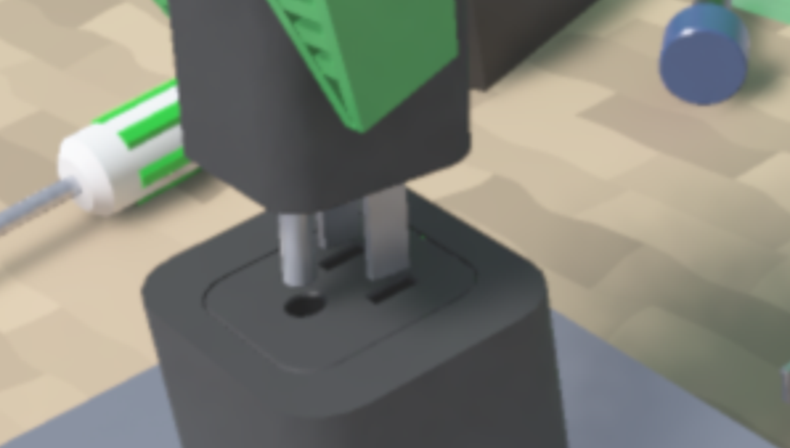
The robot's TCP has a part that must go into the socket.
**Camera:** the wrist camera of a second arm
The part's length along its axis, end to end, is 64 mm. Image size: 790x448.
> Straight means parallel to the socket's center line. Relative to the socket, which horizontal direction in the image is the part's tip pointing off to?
Left
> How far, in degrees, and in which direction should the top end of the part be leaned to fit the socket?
6.6° to the left
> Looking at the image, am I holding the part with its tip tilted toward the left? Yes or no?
Yes
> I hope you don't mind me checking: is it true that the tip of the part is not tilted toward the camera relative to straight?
No
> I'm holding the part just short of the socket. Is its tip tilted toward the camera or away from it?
Toward the camera.
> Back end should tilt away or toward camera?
toward
